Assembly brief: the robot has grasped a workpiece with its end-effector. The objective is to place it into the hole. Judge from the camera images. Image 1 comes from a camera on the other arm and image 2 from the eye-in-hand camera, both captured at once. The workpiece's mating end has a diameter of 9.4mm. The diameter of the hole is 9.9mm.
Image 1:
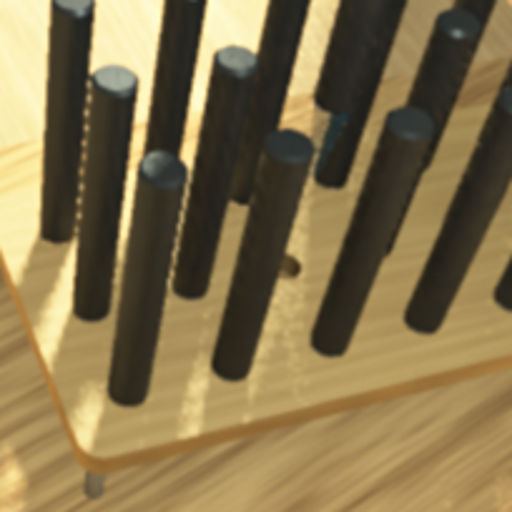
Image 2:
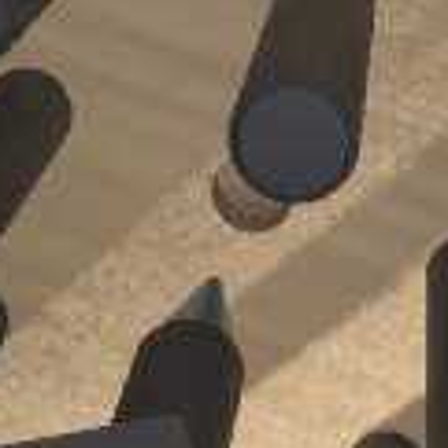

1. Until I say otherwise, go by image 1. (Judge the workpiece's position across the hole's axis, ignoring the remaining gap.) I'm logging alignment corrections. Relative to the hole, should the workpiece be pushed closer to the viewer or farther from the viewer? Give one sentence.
It should be pushed closer to the viewer.

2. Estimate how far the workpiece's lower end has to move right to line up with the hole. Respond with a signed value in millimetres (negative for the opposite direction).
-0.4

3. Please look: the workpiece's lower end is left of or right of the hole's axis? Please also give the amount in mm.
right, 0.4 mm

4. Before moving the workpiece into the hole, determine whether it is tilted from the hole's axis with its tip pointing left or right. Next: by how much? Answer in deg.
right, 0.2 degrees

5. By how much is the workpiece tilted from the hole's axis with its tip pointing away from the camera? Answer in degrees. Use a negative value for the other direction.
0.4

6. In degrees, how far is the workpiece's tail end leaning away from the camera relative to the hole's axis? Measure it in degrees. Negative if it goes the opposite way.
-0.4
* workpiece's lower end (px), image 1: (312, 176)
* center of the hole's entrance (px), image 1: (283, 266)
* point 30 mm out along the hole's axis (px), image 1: (307, 185)
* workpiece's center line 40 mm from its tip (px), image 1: (350, 45)
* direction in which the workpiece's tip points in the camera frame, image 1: [-0.08, 0.60, 0.80]
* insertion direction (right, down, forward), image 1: [-0.08, 0.60, 0.79]
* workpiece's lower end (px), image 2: (213, 284)
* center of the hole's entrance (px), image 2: (252, 193)
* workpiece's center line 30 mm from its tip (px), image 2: (182, 393)
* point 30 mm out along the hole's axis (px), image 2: (230, 274)
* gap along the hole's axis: 31.8 mm
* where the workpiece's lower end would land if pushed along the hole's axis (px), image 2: (239, 197)
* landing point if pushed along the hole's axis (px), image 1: (286, 262)

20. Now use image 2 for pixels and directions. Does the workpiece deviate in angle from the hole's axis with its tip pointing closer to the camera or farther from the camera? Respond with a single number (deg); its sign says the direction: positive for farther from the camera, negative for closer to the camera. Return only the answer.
0.2
